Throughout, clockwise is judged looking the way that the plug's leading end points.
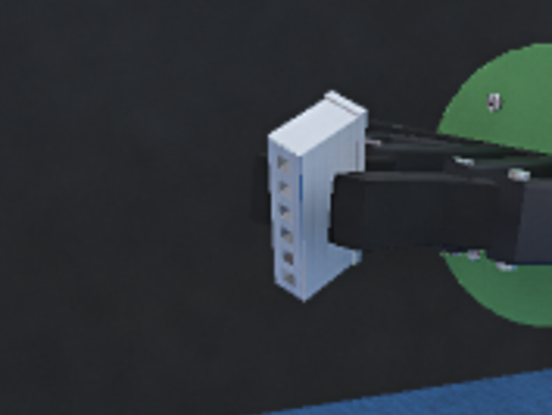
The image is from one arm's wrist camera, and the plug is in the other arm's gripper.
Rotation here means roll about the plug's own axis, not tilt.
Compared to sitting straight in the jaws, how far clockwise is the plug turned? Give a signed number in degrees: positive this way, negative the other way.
-18.4
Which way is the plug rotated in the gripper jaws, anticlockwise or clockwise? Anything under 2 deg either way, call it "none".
Anticlockwise
